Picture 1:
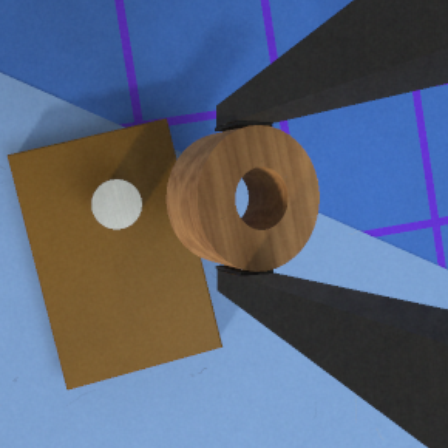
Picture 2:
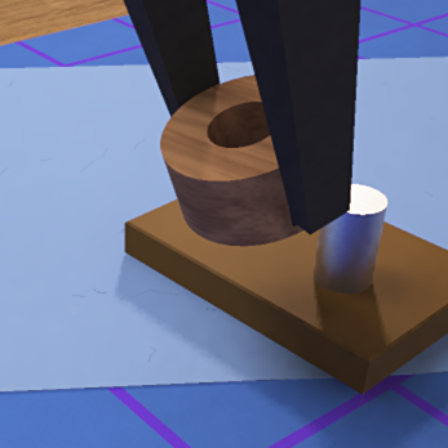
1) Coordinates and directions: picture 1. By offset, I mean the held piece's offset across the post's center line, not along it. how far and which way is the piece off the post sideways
34 mm right

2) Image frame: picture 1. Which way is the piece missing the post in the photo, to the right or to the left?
It's missing it to the right.

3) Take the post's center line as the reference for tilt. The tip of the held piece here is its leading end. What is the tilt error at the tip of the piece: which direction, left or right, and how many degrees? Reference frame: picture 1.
Left, 20°

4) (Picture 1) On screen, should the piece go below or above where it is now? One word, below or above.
below

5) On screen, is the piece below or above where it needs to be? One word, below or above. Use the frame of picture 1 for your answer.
above
